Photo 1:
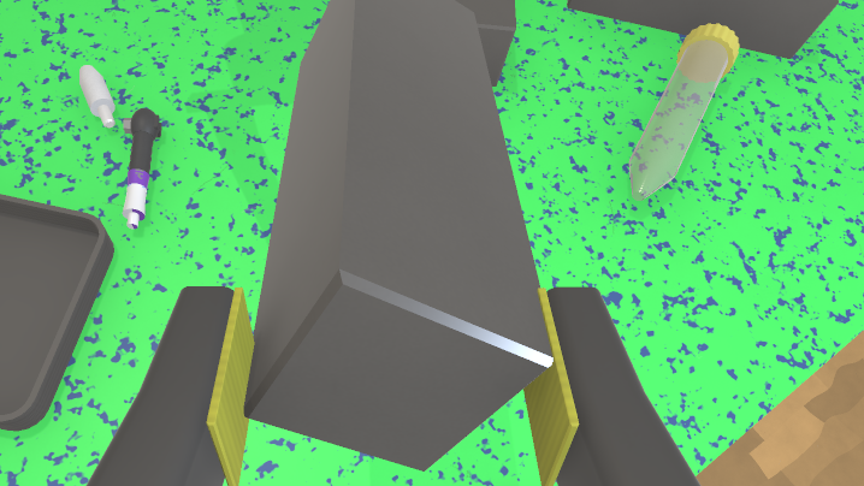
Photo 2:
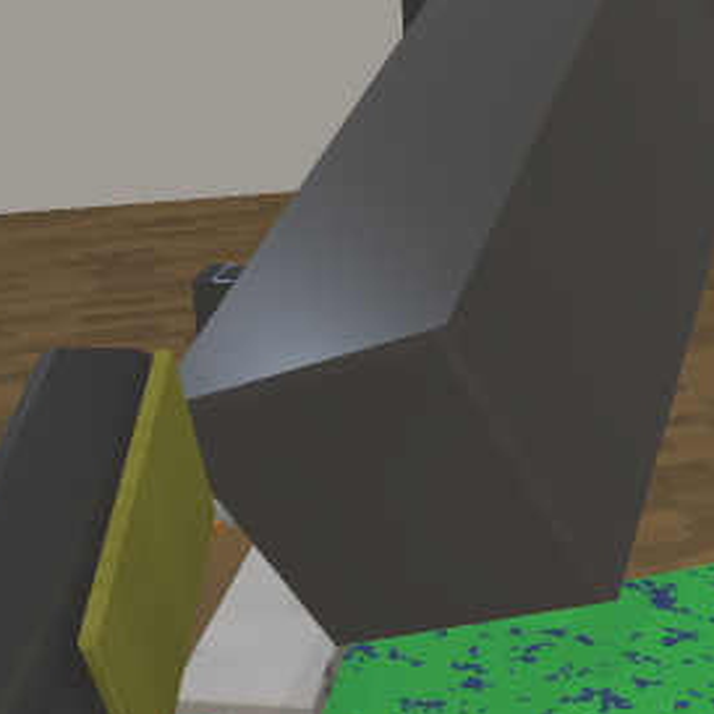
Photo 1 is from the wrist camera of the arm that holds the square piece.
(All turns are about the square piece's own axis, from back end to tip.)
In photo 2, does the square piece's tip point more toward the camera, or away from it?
toward
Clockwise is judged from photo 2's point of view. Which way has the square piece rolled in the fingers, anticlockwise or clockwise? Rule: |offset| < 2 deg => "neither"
anticlockwise
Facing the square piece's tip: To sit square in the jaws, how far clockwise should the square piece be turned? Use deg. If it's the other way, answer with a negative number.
29
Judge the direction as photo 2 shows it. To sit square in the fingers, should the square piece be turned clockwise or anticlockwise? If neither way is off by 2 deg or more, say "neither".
clockwise
